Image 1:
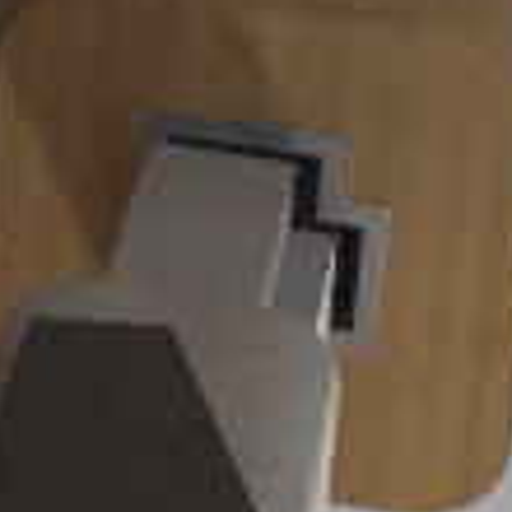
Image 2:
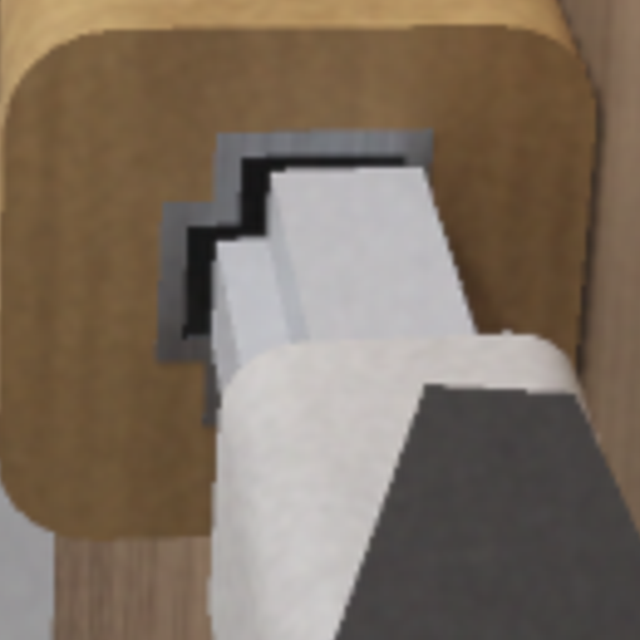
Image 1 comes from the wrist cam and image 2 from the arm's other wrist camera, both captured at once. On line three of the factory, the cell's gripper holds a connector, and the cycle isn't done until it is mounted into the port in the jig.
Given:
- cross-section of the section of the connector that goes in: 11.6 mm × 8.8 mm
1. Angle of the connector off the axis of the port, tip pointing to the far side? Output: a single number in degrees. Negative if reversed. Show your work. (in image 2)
If it were straight, the connector would be seen about 32° from end-on
It's seen about 33° from end-on
Its tail end leans 33 - 32 = 1° to the far side, so its tip points to the near side
So: -1
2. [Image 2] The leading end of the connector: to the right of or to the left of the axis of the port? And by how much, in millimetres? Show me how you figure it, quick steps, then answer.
Tip at [338, 283], port at [317, 279]
Gap along the axis ≈ 0.4 mm
Pushed straight in, it lands at [337, 278]
Its miss has a component of 19.9 px right
Scale that way ≈ 22.86 px/mm
Offset = 19.9 / 22.86 = 0.9 mm
So: 0.9 mm right
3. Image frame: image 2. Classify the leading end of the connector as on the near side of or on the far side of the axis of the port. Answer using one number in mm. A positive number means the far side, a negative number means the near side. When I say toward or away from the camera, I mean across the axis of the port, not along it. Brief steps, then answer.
Image 2: tip at [338, 283], port at [317, 279]
Image 1: tip at [215, 262], port at [235, 261]
Let g be the gap along the axis, d the offset away from image 2's camera, and s the offset to the right in image 2
s ≈ 0.9 mm
In image 2 it looks 0.4 mm out along the axis: 0.52 g + 0.85 d - 0.01 s = 0.4
In image 1 it looks 0.3 mm out along the axis: 0.52 g - 0.81 d + 0.28 s = 0.3
Solving: g = 0.4 mm, d = 0.2 mm
So: +0.2
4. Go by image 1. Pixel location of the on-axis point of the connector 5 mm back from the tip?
[198, 318]
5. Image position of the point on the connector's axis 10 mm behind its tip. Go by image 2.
[372, 416]
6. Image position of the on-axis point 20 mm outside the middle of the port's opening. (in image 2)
[372, 558]
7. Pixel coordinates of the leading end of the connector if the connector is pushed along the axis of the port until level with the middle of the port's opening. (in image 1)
[216, 258]
